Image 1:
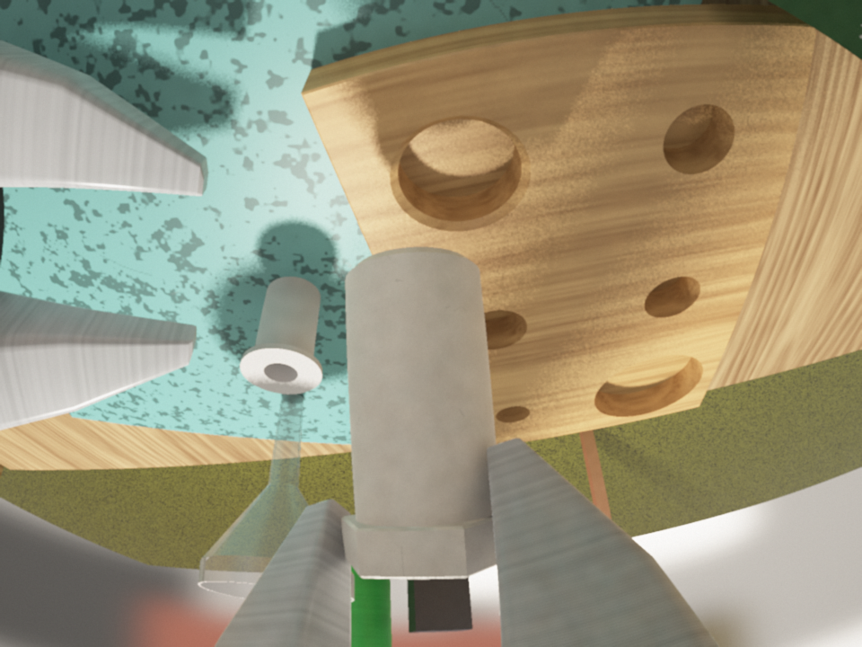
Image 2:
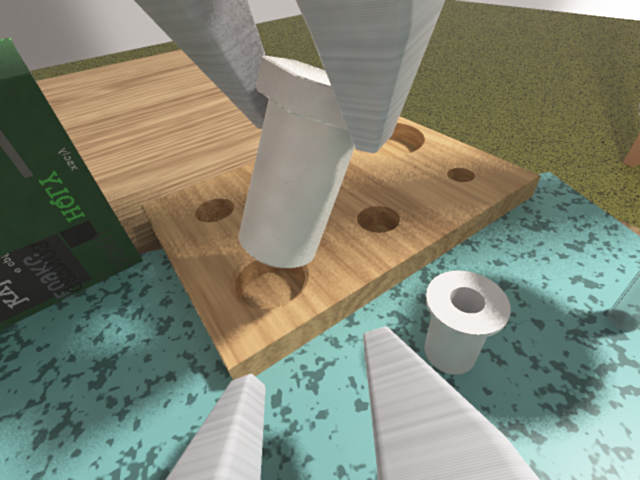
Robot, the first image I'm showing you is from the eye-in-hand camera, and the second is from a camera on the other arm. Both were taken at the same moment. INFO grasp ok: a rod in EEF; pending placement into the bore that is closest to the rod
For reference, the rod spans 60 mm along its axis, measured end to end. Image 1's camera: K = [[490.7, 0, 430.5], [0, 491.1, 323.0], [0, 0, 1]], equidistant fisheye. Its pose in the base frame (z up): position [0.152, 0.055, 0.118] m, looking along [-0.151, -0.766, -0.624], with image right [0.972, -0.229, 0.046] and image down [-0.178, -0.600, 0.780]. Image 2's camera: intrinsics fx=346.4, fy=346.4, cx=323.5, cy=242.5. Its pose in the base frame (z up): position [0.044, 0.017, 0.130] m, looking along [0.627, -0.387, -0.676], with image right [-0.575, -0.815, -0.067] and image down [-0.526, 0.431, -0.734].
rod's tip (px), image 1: [412, 269]
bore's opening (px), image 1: [461, 178]
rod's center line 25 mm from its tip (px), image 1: [419, 385]
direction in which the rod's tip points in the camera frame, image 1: [-0.07, -0.97, 0.25]
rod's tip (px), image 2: [276, 246]
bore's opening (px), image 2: [269, 277]
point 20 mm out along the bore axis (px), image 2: [260, 244]
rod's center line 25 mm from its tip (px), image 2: [294, 187]
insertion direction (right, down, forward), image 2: [0.07, 0.73, 0.68]
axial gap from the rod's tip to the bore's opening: 28 mm
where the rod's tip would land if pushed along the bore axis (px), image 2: [287, 294]
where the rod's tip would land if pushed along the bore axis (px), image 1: [410, 193]

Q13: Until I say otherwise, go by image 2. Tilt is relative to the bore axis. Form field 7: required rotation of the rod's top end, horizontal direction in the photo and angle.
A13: Left, 24°

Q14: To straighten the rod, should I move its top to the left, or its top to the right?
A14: Top to the left

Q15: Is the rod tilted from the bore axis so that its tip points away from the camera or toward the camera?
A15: toward

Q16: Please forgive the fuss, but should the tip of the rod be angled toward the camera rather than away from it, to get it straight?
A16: No

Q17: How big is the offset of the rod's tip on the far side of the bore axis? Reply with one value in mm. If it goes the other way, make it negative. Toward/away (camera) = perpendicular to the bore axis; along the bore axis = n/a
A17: -12

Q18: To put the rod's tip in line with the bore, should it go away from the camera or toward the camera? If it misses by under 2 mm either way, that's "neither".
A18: away
